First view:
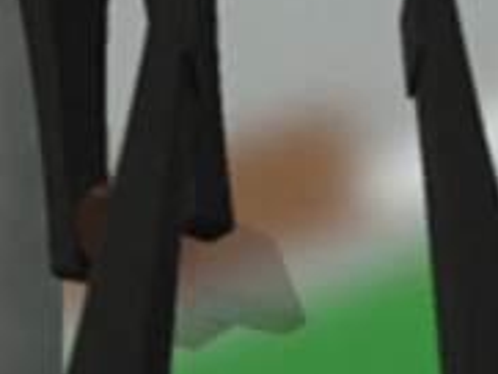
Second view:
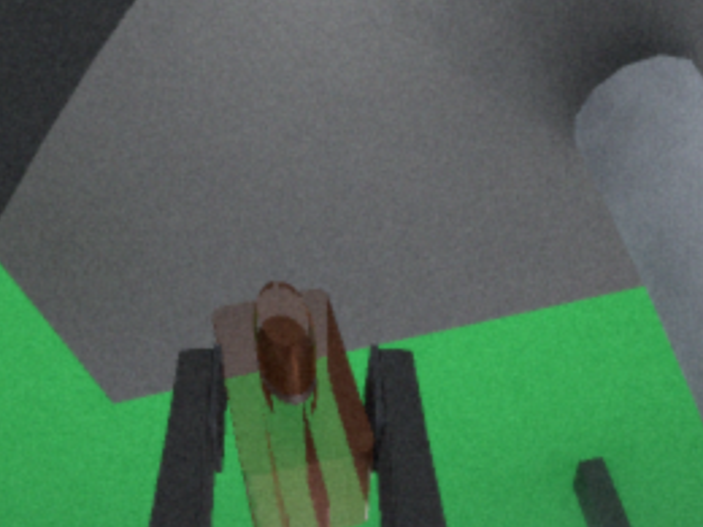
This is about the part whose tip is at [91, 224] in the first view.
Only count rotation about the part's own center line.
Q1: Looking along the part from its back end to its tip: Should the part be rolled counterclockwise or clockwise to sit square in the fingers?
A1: counterclockwise
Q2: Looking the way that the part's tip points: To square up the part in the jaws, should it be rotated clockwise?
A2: no
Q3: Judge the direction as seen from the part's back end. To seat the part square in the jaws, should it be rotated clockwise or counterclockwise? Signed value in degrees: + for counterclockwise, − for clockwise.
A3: 12
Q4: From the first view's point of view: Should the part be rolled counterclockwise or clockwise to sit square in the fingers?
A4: clockwise
